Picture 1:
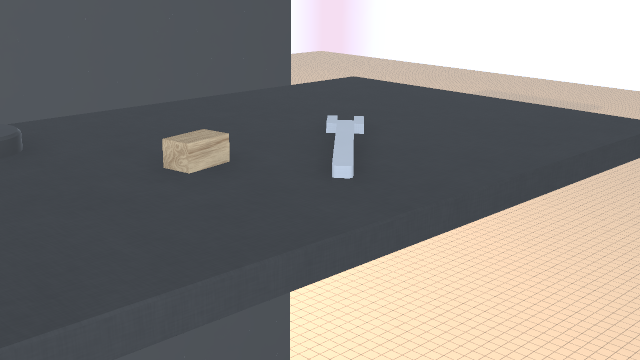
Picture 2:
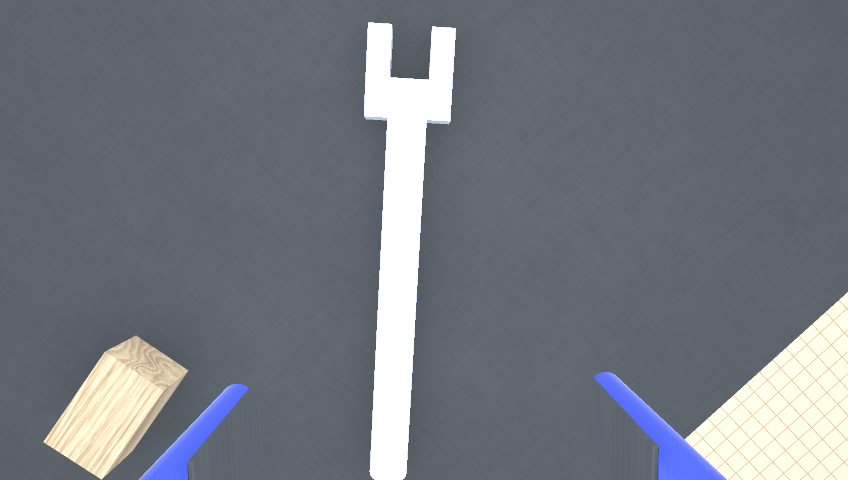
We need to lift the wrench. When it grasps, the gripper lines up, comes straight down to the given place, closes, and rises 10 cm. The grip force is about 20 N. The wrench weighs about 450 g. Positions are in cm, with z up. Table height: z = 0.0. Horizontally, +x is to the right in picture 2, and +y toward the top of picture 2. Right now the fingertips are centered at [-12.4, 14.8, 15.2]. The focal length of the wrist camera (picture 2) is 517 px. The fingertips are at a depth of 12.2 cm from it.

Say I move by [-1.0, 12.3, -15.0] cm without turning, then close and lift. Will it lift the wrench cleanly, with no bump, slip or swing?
No

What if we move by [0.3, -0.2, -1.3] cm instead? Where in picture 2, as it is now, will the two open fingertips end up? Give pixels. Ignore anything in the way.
[286, 402] and [577, 393]

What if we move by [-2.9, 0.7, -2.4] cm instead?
[184, 355] and [455, 347]

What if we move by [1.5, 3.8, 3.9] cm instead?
[275, 285] and [768, 271]

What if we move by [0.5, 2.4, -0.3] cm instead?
[284, 312] and [605, 302]
